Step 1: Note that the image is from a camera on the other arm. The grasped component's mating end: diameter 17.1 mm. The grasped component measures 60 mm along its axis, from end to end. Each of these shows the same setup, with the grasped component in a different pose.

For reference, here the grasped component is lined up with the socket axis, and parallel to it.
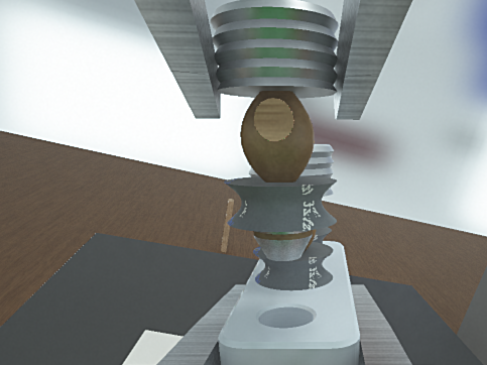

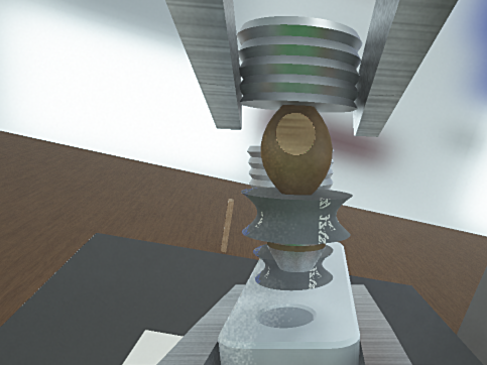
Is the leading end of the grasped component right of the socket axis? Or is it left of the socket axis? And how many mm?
3.5 mm right
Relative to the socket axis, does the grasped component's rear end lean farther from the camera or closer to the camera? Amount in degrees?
1 degree farther
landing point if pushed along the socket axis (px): (297, 315)

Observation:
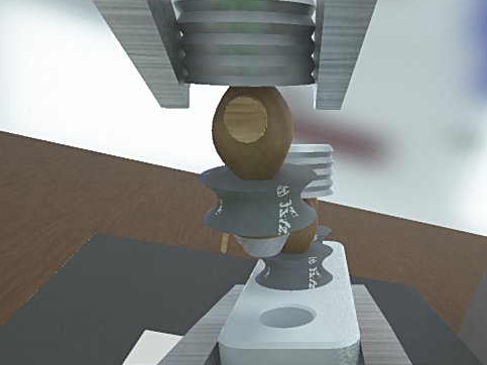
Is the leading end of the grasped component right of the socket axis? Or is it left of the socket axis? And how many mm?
5.9 mm left
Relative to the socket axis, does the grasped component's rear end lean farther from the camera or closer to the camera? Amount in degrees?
10 degrees closer
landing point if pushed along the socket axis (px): (267, 315)

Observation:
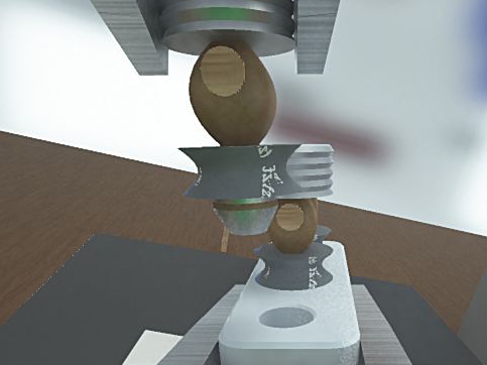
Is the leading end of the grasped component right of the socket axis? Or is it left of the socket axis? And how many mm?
9.7 mm left
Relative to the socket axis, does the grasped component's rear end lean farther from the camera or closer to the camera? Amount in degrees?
0 degrees
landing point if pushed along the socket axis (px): (254, 324)

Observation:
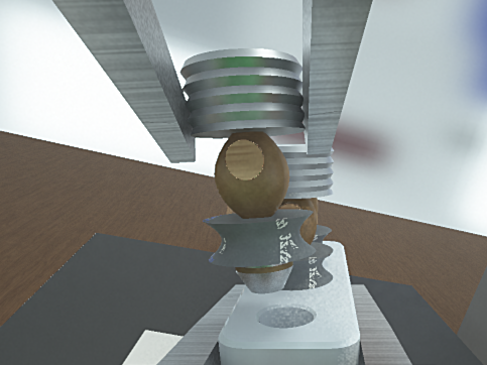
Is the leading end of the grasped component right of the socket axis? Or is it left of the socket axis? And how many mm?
5.5 mm left
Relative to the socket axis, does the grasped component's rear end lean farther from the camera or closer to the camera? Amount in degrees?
4 degrees farther
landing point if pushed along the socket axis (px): (268, 317)

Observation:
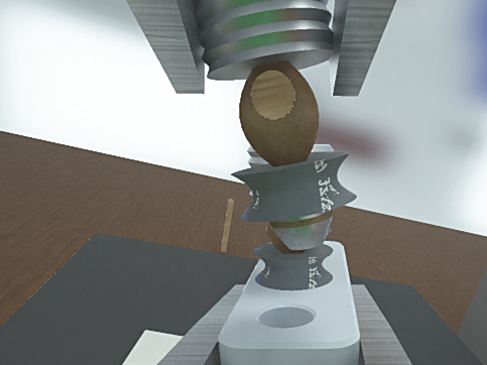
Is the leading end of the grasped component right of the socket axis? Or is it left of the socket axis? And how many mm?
6.5 mm right
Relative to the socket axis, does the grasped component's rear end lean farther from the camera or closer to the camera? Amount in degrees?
1 degree closer
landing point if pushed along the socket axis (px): (307, 324)

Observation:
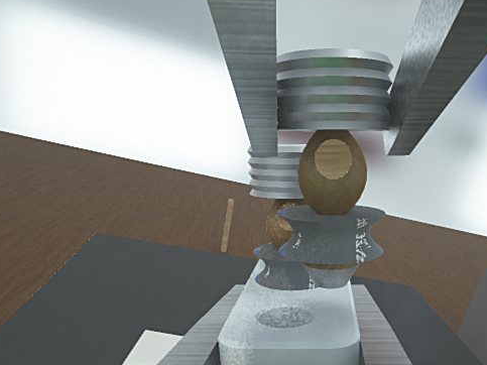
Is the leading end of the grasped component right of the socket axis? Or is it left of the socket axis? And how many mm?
14.1 mm right
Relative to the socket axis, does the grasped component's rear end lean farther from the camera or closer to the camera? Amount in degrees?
0 degrees
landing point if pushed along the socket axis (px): (330, 313)
